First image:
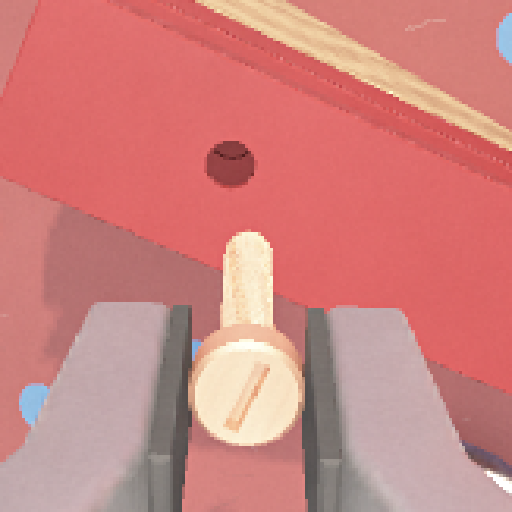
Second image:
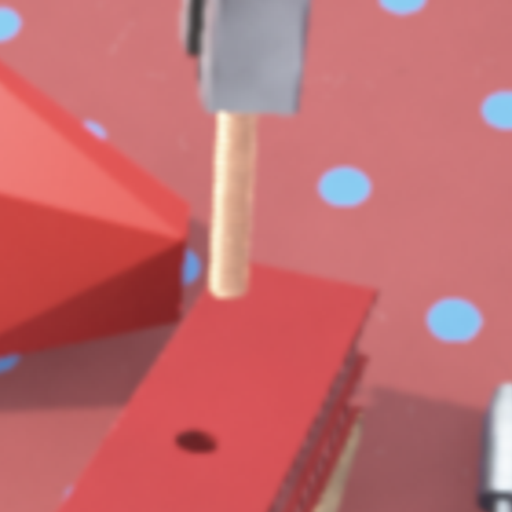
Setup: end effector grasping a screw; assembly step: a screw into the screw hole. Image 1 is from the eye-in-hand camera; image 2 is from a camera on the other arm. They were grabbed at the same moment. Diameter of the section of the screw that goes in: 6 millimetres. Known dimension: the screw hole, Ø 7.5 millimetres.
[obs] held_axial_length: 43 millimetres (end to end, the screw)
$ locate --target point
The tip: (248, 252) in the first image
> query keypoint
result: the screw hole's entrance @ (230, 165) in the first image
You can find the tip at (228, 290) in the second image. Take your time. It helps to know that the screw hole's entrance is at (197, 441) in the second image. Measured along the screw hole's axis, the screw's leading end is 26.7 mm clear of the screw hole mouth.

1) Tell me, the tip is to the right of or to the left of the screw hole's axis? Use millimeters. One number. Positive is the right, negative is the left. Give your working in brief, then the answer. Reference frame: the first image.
Tip at (248, 252), screw hole at (230, 165)
Gap along the axis ≈ 26.7 mm
Pushed straight in, it lands at (249, 184)
Its miss has a component of 19.0 px to the right
Scale that way ≈ 6.77 px/mm
Offset = 19.0 / 6.77 = 2.8 mm
Answer: 2.8
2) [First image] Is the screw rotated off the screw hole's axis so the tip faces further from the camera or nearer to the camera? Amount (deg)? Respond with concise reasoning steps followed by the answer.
If it were straight, the screw would be seen about 22° from end-on
It's seen about 19° from end-on
Its back end leans 22 - 19 = 3° nearer to the camera, so its tip points further from the camera
Answer: 3° further
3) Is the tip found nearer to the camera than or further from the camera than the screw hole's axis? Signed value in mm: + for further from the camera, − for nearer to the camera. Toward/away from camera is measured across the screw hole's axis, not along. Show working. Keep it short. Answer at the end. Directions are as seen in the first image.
The first image: tip at (248, 252), screw hole at (230, 165)
The second image: tip at (228, 290), screw hole at (197, 441)
Let g be the gap along the axis, d the offset away from the first image's camera, and s the offset to the right in the first image
s ≈ 2.8 mm
In the first image it looks 10.9 mm out along the axis: 0.31 g + 0.95 d - 0.02 s = 10.9
In the second image it looks 24.5 mm out along the axis: 0.85 g + 0.09 d + 0.51 s = 24.5
Solving: g = 26.9 mm, d = 2.8 mm
Answer: 2.8
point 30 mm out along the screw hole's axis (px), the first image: (226, 240)
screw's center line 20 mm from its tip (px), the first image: (247, 310)
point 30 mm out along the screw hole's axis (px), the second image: (214, 279)
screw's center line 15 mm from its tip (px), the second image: (233, 204)
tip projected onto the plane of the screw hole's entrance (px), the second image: (212, 433)
